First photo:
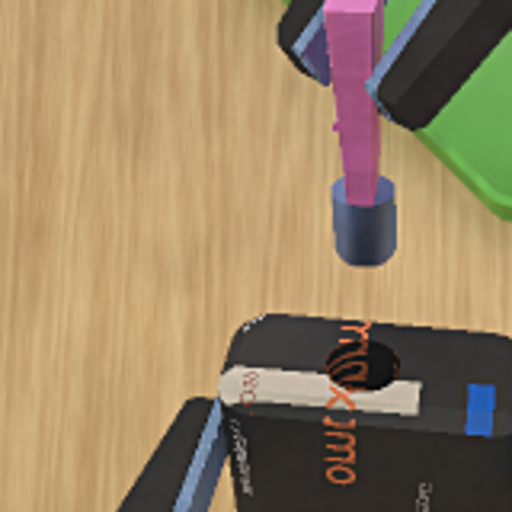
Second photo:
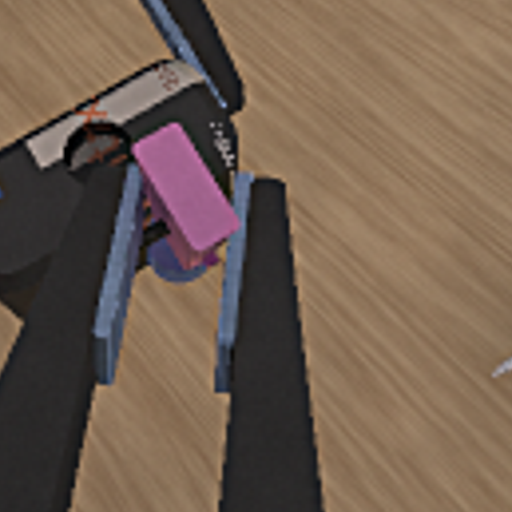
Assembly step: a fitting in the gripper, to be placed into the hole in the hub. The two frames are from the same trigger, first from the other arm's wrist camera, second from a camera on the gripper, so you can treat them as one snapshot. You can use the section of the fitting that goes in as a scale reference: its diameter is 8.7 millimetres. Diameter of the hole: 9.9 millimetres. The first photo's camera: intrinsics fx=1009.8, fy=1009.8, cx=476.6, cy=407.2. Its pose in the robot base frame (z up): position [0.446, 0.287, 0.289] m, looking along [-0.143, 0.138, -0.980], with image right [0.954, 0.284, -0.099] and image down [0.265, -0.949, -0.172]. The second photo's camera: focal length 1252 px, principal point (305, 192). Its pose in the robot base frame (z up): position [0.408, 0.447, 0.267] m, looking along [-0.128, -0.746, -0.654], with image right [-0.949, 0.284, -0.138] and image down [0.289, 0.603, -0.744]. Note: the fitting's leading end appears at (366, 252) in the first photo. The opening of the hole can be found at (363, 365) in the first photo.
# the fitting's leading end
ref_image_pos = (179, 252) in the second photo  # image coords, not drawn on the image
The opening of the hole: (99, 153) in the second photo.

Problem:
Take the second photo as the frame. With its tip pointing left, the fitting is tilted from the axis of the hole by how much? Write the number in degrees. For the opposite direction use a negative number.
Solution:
3

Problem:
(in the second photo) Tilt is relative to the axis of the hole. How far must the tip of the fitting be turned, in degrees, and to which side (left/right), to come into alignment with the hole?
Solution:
3 degrees, right

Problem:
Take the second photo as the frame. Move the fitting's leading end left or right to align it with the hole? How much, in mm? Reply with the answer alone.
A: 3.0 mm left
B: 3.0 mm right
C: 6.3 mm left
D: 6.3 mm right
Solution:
C

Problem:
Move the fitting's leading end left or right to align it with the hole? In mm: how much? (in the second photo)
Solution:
left, 6.3 mm

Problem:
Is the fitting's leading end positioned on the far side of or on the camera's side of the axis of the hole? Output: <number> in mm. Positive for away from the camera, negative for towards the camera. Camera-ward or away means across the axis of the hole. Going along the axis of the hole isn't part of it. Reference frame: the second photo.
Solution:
-17.7

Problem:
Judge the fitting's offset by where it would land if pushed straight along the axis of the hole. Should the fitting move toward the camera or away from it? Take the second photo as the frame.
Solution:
away

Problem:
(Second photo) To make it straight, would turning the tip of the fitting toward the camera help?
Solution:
Yes

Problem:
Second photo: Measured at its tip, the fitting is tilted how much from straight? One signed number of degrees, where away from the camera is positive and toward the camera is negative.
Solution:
+3°

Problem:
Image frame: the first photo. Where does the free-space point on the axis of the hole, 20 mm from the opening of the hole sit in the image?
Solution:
(362, 243)

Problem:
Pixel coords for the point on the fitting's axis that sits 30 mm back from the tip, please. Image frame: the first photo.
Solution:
(357, 45)

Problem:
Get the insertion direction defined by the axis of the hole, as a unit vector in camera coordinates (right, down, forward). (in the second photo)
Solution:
[-0.05, 0.27, 0.96]

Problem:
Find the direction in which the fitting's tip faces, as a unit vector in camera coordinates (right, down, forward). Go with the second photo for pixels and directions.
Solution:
[-0.12, 0.24, 0.96]

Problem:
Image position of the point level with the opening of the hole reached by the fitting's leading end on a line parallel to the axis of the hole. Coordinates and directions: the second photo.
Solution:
(180, 258)

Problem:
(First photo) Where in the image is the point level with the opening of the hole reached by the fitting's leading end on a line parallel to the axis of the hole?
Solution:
(365, 273)

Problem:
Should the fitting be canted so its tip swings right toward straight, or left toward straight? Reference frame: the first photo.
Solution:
Left

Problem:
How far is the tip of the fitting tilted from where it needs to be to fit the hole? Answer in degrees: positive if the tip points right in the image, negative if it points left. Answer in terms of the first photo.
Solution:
+2°

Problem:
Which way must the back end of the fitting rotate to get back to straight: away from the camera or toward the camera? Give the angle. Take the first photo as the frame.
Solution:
Toward the camera, 4°

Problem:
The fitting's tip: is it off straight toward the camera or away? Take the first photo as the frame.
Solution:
Toward, by 4°.
